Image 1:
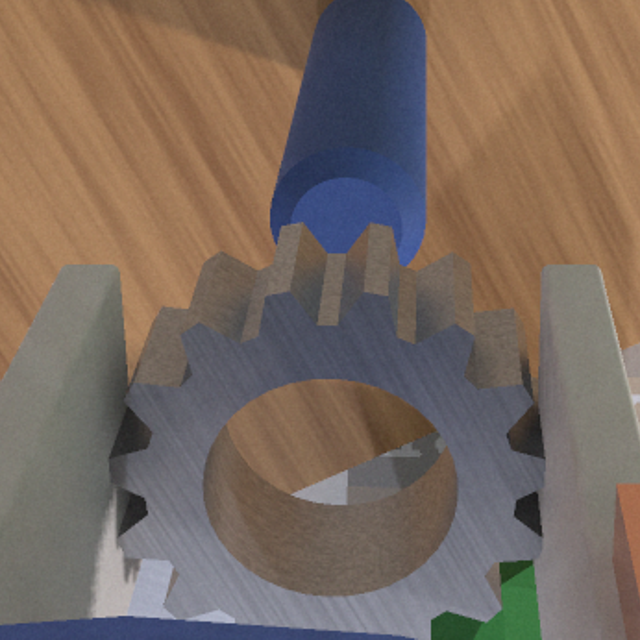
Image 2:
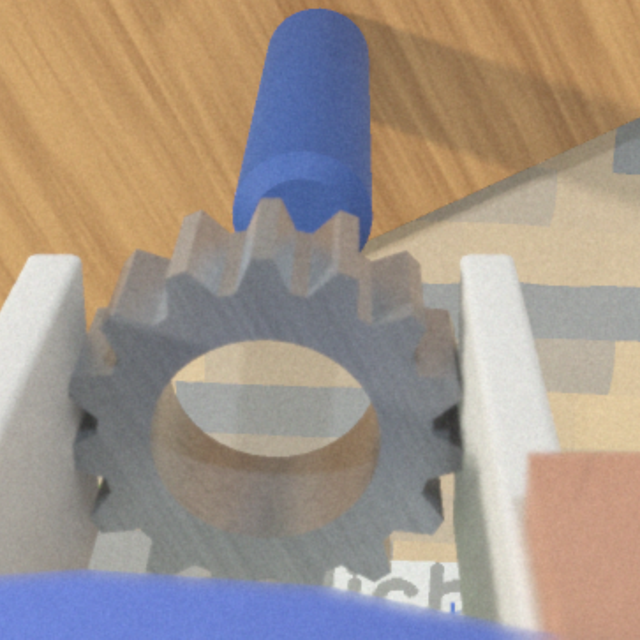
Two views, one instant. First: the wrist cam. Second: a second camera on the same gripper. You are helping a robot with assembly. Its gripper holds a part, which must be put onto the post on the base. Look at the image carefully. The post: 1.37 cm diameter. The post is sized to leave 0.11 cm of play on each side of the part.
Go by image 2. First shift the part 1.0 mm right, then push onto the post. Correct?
Yes. It's already straight, so go ahead.
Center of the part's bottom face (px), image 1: (339, 406)
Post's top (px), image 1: (346, 229)
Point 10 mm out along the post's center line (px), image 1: (339, 282)
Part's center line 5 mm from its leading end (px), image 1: (335, 447)
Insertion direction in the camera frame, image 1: [0.00, -0.33, 0.94]
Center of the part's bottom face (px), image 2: (274, 367)
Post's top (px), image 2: (301, 225)
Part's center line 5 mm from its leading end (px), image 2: (269, 403)
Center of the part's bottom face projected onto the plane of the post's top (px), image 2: (291, 218)
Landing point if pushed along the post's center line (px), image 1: (357, 237)

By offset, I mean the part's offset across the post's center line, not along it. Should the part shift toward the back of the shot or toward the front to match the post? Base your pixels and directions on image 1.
Toward the front

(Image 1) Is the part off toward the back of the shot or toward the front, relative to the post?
Toward the back
